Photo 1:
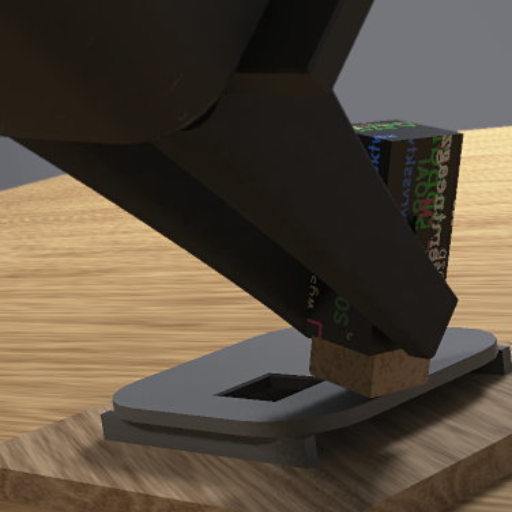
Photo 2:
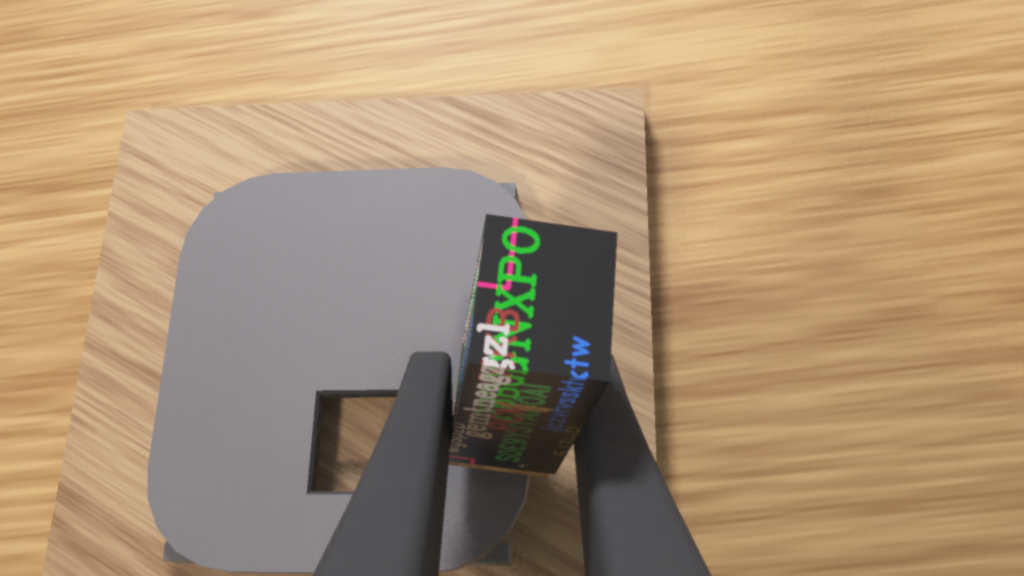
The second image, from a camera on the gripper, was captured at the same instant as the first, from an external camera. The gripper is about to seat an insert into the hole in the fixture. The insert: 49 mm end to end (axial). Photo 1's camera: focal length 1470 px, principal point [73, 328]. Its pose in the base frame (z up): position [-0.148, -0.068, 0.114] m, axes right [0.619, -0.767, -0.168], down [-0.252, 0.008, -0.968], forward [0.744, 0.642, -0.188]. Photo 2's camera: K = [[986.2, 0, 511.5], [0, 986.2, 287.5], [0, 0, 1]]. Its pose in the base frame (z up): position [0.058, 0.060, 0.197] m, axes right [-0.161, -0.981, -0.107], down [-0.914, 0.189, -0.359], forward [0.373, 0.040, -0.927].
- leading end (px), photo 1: [367, 379]
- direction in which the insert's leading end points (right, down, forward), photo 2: [-0.12, 0.43, 0.89]
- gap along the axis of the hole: 2 mm
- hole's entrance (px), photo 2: [362, 441]
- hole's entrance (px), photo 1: [271, 386]
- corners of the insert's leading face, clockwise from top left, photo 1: [311, 374], [365, 362], [424, 384], [370, 398]
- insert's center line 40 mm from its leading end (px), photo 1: [389, 178]
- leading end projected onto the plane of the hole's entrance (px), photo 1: [369, 391]
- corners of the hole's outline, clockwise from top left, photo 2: [318, 393], [414, 392], [408, 490], [310, 490]
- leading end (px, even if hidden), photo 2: [501, 423]
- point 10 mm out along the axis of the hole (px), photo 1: [265, 340]
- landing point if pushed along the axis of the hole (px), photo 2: [503, 427]
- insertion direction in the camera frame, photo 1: [0.17, 0.97, 0.19]
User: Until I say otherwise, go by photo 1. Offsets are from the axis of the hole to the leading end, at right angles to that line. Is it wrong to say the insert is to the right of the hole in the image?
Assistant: No
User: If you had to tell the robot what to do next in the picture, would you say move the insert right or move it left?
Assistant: I'd say move it left.
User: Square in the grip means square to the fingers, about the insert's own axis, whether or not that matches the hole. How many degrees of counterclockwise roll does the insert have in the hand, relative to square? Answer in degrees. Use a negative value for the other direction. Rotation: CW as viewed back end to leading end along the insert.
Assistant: -5
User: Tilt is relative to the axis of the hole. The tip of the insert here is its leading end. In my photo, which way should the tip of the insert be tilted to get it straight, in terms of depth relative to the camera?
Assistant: Toward the camera
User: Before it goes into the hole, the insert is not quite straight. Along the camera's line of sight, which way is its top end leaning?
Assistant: Toward the camera
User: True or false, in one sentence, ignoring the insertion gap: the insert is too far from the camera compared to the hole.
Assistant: False, it is not too far from the camera.
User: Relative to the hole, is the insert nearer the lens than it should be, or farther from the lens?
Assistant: Nearer
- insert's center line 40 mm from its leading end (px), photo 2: [535, 325]
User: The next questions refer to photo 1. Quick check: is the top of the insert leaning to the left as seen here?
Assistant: No.
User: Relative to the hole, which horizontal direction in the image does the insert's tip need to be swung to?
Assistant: Right
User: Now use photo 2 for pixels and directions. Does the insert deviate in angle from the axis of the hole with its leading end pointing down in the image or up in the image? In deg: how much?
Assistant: down, 5°
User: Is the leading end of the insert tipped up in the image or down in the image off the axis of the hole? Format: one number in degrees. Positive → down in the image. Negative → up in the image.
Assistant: +5
